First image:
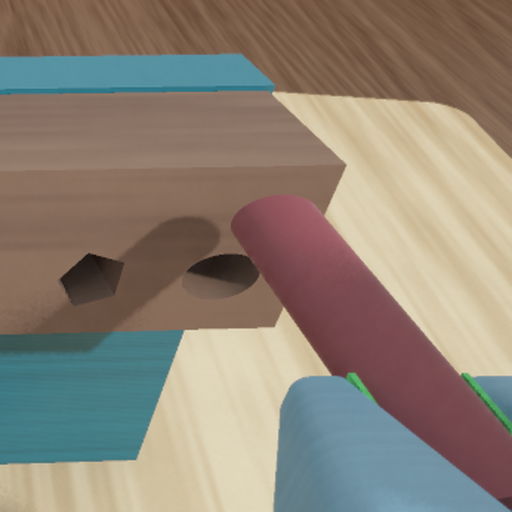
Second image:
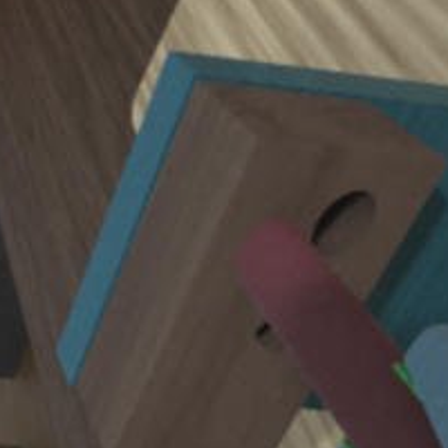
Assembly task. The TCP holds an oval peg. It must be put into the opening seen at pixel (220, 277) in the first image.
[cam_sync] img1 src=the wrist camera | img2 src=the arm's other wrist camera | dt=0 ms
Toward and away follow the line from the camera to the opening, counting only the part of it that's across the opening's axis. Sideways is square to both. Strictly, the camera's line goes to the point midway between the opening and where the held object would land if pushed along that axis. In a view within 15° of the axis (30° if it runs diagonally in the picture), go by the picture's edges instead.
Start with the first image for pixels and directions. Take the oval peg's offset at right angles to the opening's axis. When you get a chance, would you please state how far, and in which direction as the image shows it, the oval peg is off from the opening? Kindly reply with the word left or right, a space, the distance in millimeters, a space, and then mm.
right 9.6 mm
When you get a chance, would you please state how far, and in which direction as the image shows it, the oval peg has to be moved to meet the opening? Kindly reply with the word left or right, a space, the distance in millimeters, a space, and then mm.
left 9.6 mm
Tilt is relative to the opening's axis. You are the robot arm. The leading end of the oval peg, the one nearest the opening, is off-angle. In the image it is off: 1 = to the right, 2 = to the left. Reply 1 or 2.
1
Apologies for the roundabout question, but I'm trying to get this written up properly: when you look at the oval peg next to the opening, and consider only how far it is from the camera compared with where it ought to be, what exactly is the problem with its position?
It's too close to the camera
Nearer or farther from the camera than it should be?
nearer
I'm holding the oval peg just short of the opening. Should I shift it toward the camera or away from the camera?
I should shift it away from the camera.
